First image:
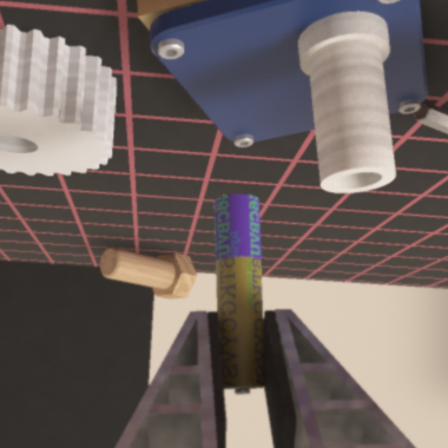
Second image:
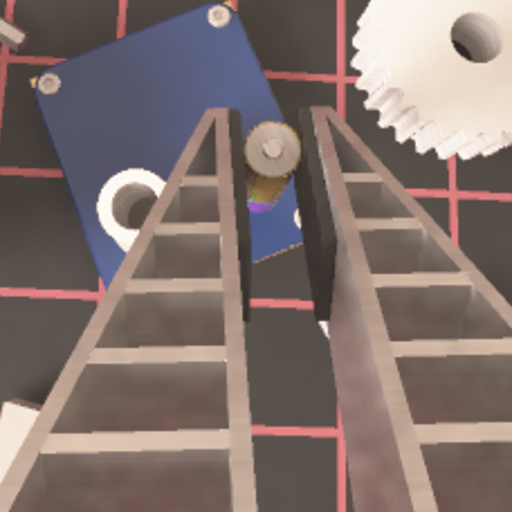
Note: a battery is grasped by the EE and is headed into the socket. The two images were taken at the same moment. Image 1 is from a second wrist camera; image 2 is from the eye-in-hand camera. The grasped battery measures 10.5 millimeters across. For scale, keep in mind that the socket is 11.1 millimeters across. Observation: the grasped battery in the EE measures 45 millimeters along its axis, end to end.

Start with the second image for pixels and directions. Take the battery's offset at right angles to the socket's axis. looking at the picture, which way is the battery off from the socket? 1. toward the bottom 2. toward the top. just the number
2

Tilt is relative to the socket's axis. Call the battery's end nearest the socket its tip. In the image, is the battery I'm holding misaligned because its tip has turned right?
No

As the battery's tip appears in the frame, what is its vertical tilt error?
Tip tilted down

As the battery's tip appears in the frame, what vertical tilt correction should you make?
Tip tilted up

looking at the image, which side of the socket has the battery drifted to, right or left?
right

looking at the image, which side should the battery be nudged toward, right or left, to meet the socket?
left

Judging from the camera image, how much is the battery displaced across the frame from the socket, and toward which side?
28.0 mm toward the right
